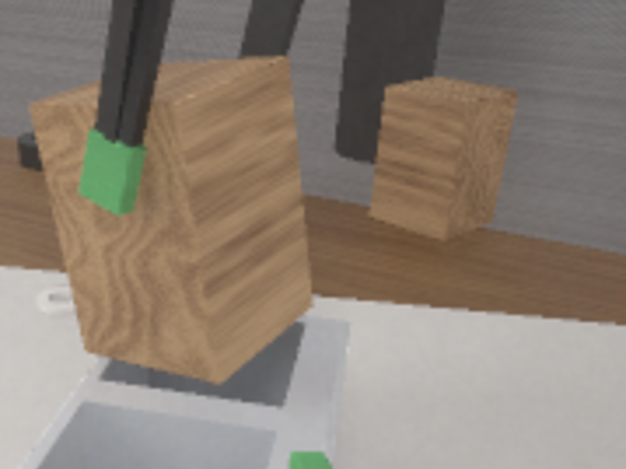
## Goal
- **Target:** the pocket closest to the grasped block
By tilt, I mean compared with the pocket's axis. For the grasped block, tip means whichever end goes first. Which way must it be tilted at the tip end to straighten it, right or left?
left
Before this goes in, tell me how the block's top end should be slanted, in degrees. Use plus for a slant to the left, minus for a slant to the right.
-10°
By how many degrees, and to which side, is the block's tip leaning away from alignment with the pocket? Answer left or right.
10 degrees, right
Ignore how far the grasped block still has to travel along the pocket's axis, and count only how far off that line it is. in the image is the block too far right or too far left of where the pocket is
too far left
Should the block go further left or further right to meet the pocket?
right
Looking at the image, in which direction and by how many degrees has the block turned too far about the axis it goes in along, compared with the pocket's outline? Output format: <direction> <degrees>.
clockwise 23
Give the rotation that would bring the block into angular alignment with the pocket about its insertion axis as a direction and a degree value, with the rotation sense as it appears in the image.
anticlockwise 23 deg
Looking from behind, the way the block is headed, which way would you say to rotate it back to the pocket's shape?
Counterclockwise.
